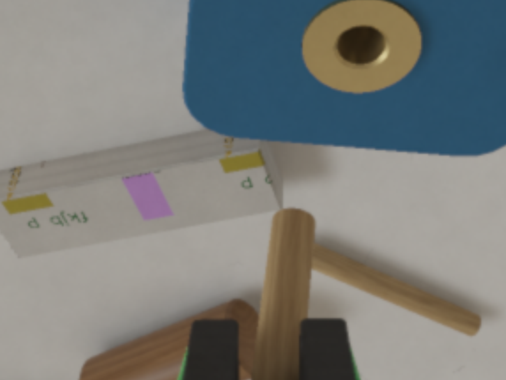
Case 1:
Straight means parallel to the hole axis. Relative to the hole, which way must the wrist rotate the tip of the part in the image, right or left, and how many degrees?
Left, 6 degrees
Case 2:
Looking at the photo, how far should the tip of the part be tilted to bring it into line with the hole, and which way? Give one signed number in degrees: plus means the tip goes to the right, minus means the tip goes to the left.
-6°
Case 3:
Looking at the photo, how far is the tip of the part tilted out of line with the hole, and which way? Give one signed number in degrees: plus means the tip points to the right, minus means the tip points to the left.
6°
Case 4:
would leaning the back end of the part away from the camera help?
no
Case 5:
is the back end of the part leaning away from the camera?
yes
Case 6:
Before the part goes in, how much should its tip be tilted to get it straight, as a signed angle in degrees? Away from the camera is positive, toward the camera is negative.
+2°
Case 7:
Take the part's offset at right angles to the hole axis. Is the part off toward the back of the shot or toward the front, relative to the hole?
Toward the back
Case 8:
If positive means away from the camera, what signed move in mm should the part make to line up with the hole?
-7.1 mm
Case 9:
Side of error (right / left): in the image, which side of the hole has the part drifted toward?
Left
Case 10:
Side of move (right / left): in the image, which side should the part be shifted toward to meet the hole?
Right
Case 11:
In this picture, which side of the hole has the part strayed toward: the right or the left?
It has strayed toward the left.
